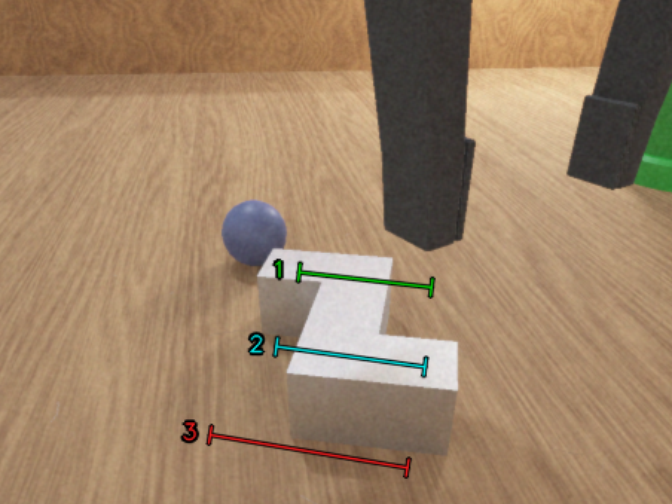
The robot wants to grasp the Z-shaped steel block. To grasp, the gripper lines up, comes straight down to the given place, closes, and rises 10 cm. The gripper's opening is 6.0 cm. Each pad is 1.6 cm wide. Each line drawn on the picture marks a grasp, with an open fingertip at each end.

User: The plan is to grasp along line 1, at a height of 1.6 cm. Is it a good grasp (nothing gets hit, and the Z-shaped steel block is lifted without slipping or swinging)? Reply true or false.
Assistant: false
